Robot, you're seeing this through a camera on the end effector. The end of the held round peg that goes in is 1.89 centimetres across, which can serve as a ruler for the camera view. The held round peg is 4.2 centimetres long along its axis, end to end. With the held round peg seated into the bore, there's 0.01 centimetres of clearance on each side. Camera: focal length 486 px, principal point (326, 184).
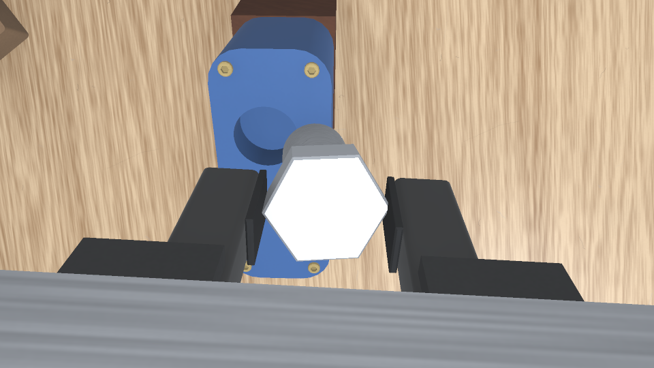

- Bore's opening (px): (265, 137)
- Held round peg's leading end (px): (314, 155)
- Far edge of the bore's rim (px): (261, 164)
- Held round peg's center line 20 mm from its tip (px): (319, 176)
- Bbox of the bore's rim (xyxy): [233, 106, 297, 165]
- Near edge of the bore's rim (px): (271, 107)
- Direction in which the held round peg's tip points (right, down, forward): [-0.08, -0.33, 0.94]
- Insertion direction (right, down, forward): [0.03, -0.51, 0.86]
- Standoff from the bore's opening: 4.1 mm
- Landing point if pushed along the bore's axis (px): (315, 148)

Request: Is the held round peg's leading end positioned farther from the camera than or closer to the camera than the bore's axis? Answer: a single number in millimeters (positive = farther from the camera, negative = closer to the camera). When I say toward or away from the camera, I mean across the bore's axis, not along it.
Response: 0.4

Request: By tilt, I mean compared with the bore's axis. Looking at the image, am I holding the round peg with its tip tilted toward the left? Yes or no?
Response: Yes

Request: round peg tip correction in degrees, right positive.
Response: 4

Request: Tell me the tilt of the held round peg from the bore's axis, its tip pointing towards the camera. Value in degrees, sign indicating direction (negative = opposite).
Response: -12

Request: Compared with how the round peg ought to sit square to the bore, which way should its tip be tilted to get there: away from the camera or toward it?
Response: Toward it
